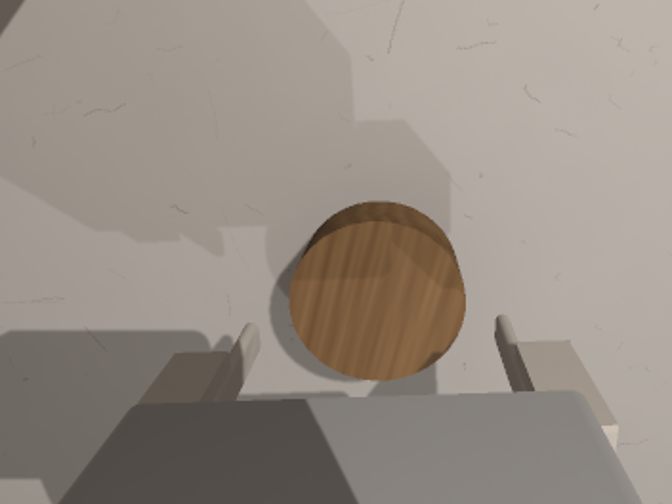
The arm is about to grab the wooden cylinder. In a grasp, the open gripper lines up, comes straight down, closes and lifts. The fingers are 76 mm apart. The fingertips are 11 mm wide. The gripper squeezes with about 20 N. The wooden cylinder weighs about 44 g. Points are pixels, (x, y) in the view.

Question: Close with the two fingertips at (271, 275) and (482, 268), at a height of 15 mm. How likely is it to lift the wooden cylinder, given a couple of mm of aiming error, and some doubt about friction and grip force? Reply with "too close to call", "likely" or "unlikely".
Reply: likely
